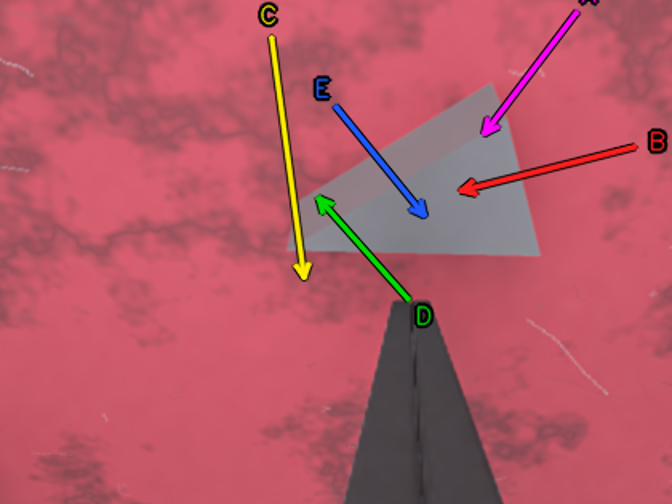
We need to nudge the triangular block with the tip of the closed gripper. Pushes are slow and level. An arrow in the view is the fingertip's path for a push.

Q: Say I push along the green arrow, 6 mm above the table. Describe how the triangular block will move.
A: It slides, and turns clockwise by about 25° (seen from above).
